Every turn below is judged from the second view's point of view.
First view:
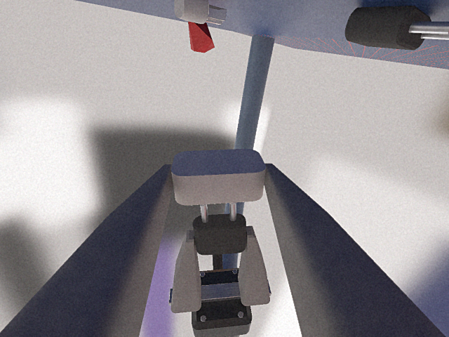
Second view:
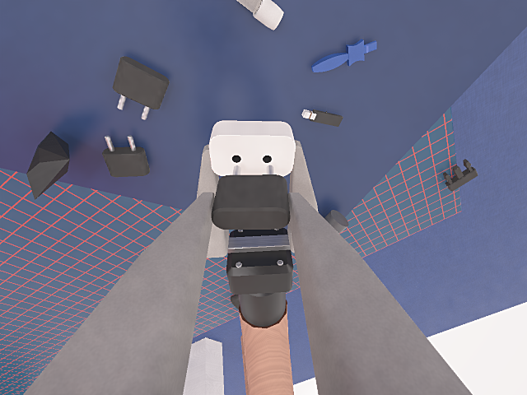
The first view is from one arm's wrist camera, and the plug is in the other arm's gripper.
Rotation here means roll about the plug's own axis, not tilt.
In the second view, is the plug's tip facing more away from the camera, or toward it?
away
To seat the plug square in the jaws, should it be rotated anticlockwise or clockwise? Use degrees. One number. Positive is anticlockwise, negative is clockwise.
-3
